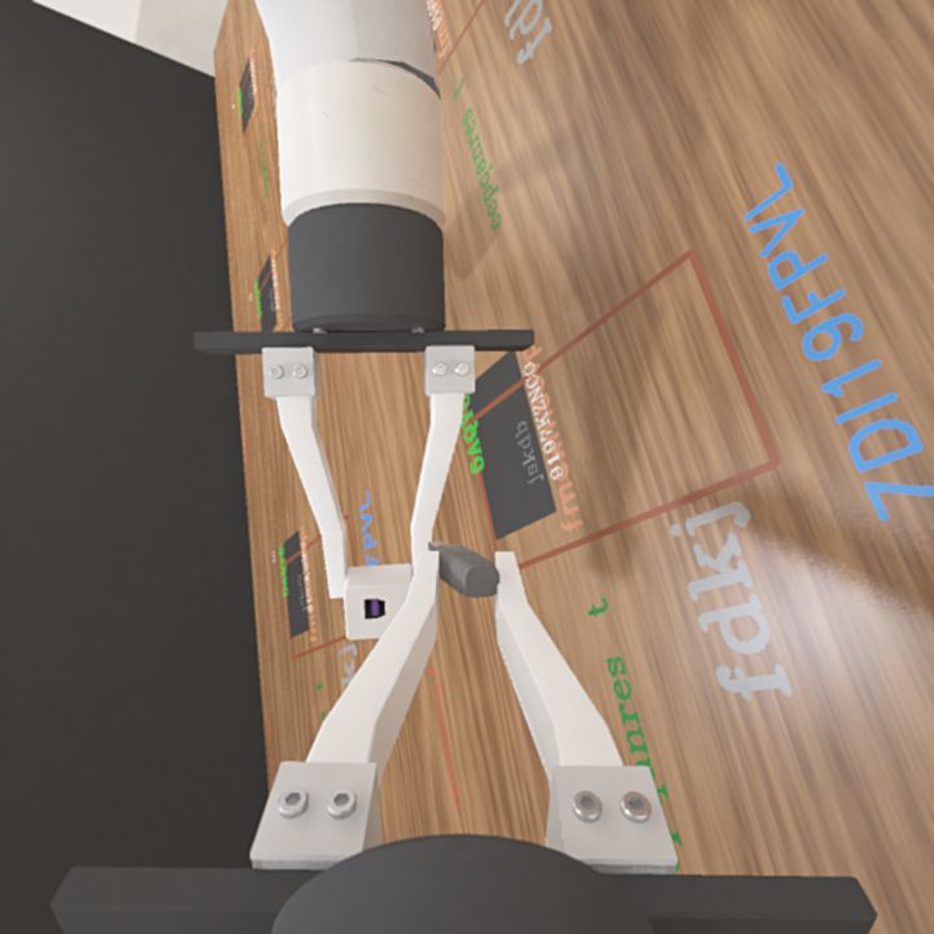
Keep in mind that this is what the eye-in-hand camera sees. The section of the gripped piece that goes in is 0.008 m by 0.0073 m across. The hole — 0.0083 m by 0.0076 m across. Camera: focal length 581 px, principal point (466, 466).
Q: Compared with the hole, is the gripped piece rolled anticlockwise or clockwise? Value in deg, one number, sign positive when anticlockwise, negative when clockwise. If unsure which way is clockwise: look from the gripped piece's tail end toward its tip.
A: -4
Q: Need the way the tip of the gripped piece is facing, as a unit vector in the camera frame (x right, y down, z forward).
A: [-0.33, -0.05, 0.94]
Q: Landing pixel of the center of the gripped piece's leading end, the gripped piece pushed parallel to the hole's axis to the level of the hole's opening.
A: (436, 541)
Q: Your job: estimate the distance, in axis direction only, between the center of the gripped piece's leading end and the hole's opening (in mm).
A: 9.6 mm
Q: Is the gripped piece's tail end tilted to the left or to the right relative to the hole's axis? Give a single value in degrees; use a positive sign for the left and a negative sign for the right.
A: -12
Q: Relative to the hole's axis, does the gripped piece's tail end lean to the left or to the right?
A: Right
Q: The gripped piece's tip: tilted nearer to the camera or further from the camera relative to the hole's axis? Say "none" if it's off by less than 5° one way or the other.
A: Further
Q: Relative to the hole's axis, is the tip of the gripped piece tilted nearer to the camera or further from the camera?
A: Further
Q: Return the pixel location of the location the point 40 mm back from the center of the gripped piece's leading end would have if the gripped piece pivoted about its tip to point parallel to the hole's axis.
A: (450, 615)
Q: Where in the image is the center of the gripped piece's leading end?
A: (438, 553)
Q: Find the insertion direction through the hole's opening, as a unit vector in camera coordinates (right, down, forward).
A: [-0.13, -0.28, 0.95]
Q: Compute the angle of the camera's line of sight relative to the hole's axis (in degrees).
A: 30°
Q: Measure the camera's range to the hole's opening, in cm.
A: 21.8 cm
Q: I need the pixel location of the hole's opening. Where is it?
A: (374, 608)
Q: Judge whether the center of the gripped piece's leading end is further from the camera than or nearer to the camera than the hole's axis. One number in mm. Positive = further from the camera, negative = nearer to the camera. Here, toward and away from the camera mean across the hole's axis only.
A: -24.3
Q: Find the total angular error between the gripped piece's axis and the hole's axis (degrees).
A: 18°
